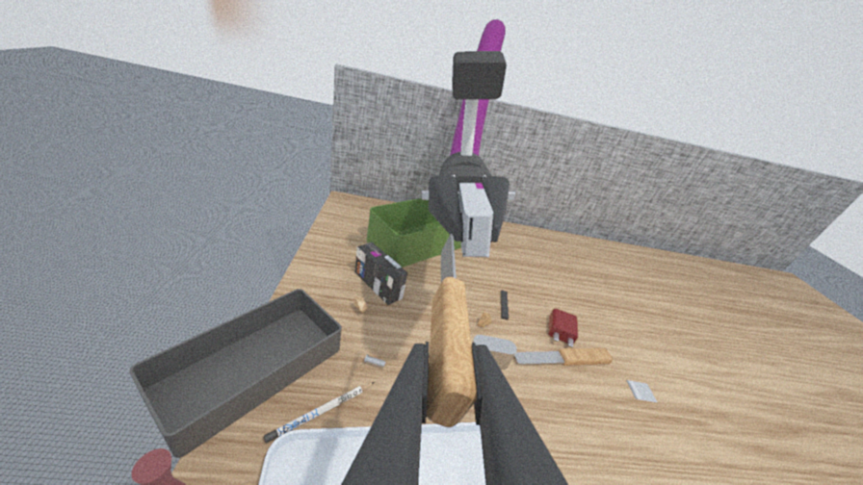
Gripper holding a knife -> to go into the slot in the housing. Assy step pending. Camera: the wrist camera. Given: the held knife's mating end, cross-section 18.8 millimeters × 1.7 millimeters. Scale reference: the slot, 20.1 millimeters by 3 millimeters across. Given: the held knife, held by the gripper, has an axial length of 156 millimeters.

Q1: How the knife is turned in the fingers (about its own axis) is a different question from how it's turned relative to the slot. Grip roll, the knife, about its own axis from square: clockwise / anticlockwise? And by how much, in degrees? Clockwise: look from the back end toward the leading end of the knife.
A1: clockwise, 24.5°
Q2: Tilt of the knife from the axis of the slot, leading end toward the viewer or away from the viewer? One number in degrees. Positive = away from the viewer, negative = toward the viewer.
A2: 0.5
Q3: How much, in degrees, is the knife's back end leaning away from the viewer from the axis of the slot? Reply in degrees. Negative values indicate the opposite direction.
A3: -0.5
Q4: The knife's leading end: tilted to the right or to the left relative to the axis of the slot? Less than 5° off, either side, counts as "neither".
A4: neither
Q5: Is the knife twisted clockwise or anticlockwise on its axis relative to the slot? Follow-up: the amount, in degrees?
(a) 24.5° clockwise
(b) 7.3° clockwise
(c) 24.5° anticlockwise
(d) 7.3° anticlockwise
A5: a
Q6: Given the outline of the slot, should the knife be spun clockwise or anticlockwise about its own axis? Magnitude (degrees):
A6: anticlockwise, 24.5°
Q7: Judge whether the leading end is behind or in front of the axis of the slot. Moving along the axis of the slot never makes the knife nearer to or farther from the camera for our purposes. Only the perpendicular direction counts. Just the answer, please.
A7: behind
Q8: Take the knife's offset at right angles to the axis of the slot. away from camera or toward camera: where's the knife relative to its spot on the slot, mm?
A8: away from camera, 8.5 mm
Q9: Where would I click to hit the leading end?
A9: [446, 241]
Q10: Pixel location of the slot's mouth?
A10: [470, 229]
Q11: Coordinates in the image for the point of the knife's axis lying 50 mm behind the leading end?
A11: [447, 272]
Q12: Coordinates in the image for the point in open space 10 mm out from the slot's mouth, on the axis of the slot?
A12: [471, 234]
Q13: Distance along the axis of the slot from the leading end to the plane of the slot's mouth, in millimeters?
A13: 1.0 mm
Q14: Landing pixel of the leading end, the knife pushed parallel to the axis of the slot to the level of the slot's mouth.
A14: [446, 241]
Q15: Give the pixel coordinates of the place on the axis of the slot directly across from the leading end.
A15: [470, 229]
